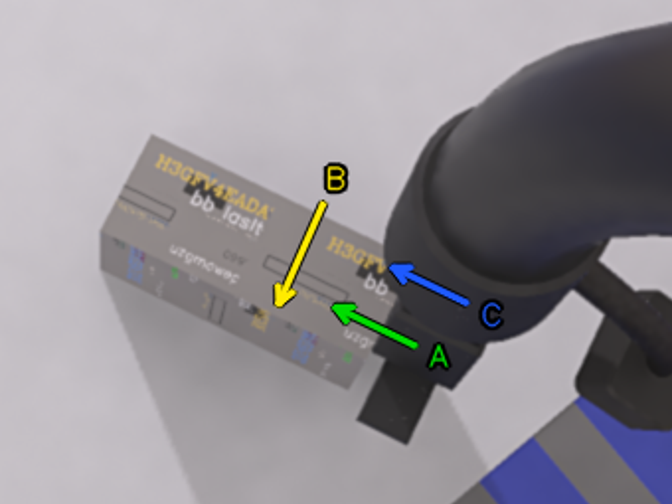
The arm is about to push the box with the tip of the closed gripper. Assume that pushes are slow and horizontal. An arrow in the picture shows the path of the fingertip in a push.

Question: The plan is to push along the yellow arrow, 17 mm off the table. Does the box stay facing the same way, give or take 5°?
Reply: No

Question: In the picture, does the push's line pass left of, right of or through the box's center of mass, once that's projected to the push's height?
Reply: Right of it
